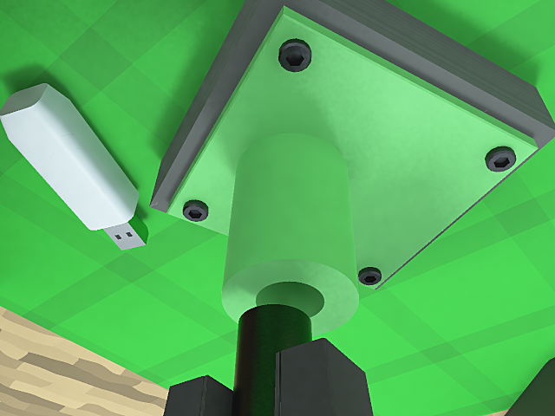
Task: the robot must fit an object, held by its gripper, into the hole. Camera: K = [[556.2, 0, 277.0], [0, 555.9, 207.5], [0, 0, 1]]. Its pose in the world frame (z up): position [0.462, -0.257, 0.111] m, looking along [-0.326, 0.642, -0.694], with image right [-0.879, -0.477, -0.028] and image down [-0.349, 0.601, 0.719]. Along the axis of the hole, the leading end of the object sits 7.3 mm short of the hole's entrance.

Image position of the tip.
(275, 324)
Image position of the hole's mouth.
(289, 302)
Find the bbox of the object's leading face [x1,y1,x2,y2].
[238, 304, 311, 343]
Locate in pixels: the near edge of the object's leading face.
(275, 304)
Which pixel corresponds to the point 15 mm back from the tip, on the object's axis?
(272, 413)
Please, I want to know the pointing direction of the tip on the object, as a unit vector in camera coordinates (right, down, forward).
[0.02, -0.72, 0.69]
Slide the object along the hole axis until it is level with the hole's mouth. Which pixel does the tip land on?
(276, 288)
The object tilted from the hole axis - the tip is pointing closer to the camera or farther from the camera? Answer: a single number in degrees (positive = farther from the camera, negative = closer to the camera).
0
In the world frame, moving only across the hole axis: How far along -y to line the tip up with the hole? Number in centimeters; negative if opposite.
-0.24
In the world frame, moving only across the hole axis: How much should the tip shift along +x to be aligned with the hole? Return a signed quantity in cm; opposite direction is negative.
-0.41
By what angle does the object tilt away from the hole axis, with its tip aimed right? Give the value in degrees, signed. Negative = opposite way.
-1
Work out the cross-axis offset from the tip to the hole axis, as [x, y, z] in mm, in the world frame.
[-4.1, 2.4, 0.0]
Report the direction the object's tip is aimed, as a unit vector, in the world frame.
[0.01, 0.00, -1.00]
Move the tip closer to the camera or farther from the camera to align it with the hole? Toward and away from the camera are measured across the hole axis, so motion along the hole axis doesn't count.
Farther
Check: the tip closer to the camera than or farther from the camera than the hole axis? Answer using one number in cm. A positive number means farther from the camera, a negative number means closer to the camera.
-0.40
